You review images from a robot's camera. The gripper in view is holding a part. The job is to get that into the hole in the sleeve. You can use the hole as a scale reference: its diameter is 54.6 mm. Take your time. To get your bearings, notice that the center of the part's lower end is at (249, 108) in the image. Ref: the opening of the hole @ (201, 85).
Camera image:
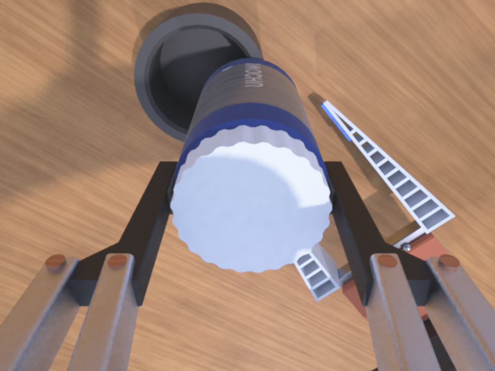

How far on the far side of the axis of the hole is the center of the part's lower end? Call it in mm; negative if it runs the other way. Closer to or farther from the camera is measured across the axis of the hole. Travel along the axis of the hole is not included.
10
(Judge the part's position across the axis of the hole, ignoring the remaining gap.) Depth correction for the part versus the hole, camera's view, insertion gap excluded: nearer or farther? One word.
nearer
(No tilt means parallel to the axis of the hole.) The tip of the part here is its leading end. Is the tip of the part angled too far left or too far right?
Too far right
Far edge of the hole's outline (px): (200, 133)
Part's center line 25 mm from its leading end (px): (249, 127)
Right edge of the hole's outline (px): (254, 89)
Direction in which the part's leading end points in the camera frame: [0.00, -0.53, 0.85]
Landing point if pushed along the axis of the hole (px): (249, 107)
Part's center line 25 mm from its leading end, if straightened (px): (251, 127)
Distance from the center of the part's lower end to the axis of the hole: 28 mm
